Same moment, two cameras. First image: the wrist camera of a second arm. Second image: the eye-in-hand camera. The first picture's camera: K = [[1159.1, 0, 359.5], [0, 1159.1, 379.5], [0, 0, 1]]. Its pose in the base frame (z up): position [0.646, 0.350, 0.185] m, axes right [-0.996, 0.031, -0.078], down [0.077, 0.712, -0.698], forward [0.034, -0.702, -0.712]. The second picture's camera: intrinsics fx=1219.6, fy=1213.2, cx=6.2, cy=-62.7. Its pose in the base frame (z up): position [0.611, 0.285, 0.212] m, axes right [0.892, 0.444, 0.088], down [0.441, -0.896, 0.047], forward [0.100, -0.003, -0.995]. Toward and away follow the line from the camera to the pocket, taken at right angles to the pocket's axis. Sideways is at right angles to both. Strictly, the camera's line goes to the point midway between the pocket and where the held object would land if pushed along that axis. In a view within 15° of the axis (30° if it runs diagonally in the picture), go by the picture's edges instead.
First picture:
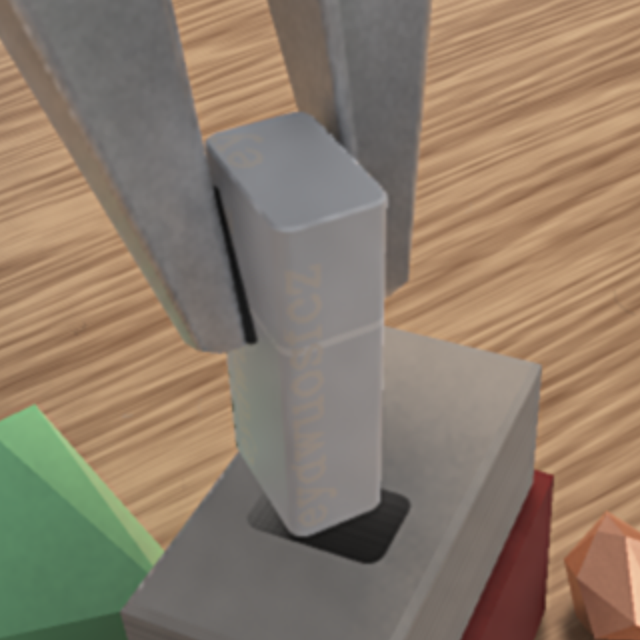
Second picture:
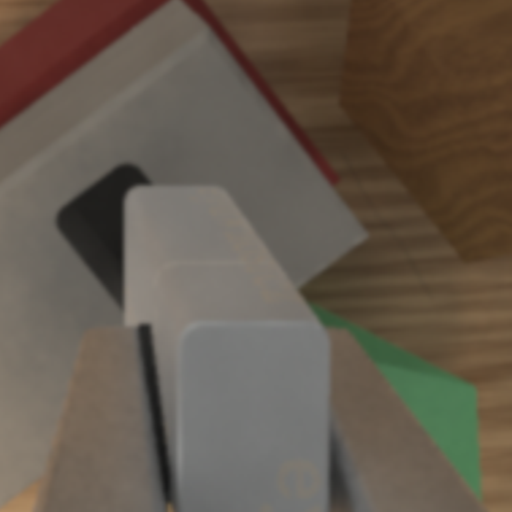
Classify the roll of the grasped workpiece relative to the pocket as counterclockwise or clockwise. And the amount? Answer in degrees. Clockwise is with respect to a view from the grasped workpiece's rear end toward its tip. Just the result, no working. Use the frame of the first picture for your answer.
clockwise, 38 degrees
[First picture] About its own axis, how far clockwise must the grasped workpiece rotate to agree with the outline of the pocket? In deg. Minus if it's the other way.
-38
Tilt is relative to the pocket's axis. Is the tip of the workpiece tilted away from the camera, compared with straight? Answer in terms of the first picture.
Yes
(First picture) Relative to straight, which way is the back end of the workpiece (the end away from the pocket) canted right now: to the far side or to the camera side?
Camera side
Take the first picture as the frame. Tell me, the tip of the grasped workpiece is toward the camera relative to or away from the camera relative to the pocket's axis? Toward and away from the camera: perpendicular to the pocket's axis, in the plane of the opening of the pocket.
toward
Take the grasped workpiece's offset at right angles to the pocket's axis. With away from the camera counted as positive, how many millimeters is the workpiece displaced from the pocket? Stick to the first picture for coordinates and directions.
-2.7 mm
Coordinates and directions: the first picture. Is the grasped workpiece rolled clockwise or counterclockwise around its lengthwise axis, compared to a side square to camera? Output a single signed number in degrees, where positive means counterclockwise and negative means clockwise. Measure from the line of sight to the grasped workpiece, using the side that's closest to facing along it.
24
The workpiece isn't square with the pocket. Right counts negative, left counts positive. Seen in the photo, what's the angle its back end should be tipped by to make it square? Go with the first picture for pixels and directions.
2°
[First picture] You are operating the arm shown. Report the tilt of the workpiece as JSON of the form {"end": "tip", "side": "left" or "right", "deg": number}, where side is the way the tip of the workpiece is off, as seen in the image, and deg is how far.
{"end": "tip", "side": "left", "deg": 2}
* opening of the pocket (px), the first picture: [329, 511]
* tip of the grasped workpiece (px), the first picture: [306, 471]
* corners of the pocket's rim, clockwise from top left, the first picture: [285, 460], [416, 498], [377, 568], [240, 524]
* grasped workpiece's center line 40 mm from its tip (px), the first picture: [294, 192]
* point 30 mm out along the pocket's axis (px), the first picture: [312, 327]
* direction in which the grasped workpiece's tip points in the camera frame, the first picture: [0.00, 0.73, 0.69]
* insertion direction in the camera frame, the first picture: [0.04, 0.75, 0.66]
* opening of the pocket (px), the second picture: [136, 246]
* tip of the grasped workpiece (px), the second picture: [176, 265]
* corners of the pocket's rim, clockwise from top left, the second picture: [48, 217], [130, 155], [224, 275], [142, 336]
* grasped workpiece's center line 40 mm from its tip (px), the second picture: [246, 420]
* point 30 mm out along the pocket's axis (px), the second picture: [175, 355]
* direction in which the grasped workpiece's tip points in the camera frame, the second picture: [0.00, -0.04, 1.00]
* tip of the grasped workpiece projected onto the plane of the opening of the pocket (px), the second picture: [162, 233]
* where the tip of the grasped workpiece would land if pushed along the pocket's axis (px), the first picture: [312, 529]
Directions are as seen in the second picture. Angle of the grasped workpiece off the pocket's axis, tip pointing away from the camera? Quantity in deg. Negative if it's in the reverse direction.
4
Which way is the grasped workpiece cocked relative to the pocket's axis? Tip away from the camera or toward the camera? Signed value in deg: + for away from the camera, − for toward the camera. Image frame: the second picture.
4
